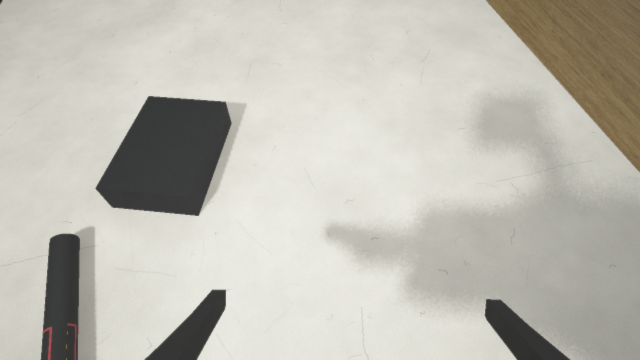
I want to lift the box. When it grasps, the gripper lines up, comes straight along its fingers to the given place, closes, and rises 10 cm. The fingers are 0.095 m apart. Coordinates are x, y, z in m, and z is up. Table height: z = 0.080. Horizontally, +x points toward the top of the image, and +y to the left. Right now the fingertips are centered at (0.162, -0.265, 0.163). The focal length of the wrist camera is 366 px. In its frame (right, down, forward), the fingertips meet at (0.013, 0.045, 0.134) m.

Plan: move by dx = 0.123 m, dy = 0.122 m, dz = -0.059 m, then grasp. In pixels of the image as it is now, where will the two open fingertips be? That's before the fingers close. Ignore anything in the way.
(96, 150) and (231, 154)

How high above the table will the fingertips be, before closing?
0.024 m

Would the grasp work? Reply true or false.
true

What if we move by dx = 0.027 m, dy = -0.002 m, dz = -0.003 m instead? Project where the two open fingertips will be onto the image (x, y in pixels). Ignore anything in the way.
(243, 235) and (471, 242)

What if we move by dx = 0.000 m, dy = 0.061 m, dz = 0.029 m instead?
(8, 266) and (317, 277)
